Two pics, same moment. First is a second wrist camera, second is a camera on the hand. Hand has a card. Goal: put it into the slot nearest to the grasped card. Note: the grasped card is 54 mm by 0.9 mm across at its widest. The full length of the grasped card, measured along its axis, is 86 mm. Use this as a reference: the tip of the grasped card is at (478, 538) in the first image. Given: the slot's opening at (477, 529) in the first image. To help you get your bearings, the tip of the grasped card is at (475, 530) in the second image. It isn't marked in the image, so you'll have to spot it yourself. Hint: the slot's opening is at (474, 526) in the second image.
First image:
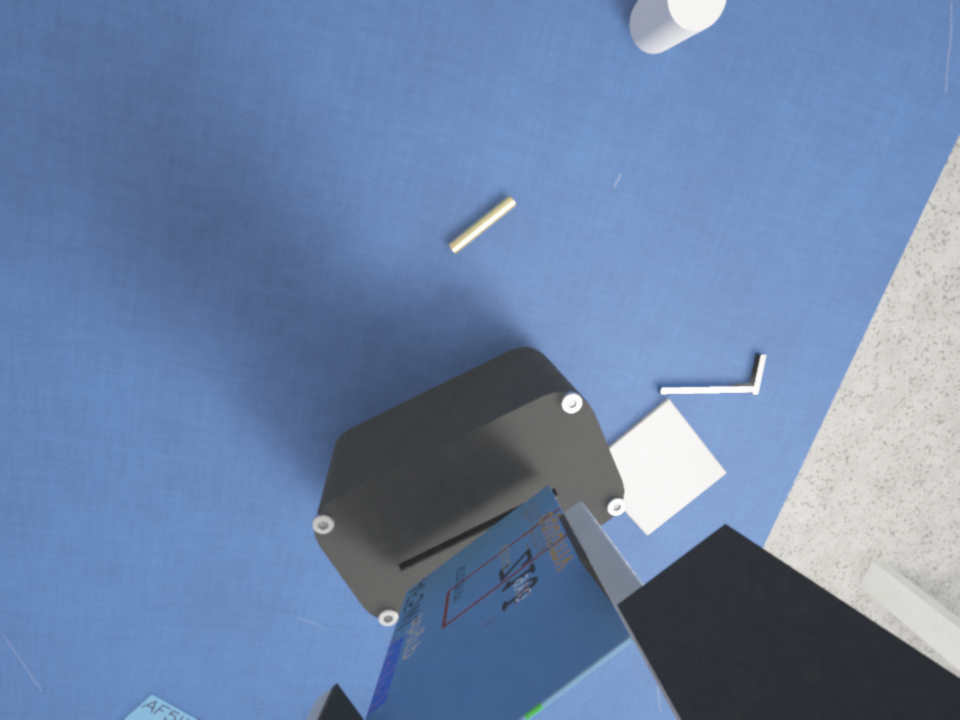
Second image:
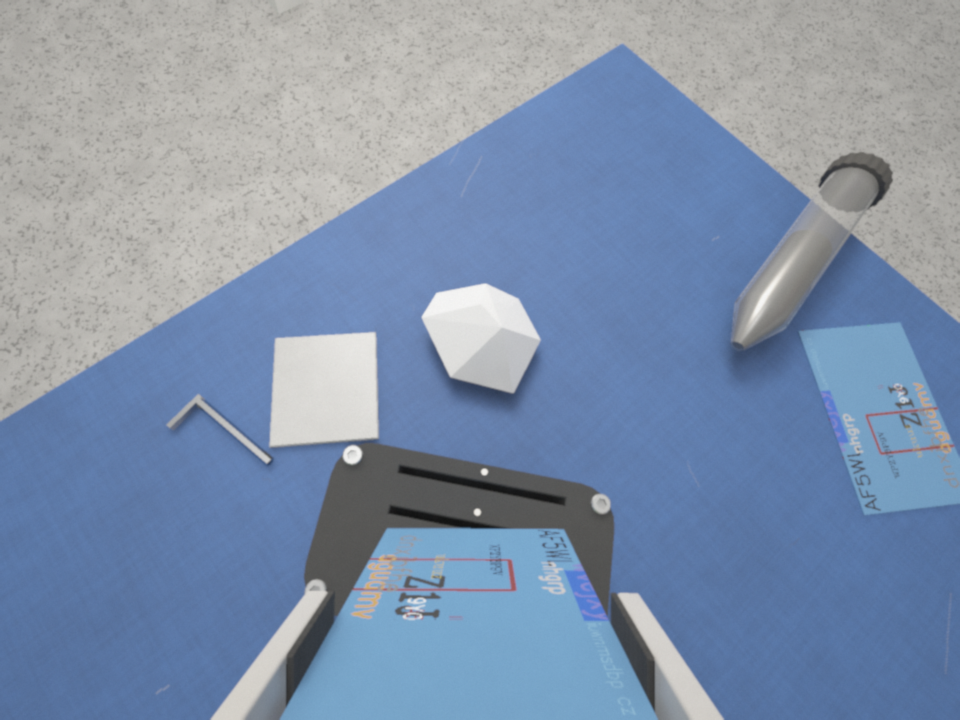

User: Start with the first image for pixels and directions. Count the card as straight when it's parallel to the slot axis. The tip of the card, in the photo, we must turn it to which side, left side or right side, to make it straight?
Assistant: left
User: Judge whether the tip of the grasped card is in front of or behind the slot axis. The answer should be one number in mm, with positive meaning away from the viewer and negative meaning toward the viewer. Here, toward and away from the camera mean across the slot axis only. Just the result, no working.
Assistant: -1.2
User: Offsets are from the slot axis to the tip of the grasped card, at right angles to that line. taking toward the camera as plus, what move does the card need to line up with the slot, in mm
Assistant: -1.2 mm
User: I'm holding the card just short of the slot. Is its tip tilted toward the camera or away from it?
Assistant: Away from the camera.
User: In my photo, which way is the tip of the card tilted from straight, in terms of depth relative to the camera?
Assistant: Away from the camera
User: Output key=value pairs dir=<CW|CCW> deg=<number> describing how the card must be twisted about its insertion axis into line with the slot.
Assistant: dir=CW deg=11
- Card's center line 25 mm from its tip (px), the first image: (477, 572)
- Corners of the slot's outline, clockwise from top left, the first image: (397, 565), (554, 488), (557, 494), (400, 571)
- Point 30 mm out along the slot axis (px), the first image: (493, 601)
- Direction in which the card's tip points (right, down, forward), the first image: [0.01, 0.01, 1.00]
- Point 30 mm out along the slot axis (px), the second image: (481, 522)
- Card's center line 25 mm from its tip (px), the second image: (474, 562)
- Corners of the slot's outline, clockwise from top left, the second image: (390, 505), (561, 539), (560, 547), (388, 513)
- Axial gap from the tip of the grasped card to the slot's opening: 5.8 mm
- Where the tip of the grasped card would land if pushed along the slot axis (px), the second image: (474, 530)
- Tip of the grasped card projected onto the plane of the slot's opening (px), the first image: (475, 527)
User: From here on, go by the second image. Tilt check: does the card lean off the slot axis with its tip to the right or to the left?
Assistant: Right
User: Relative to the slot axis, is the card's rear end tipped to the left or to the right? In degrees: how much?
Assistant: Left, 4°
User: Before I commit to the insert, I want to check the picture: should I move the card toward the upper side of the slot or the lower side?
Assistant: Move it toward the upper side in the picture.
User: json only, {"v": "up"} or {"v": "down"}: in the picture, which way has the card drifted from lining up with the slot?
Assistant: {"v": "down"}
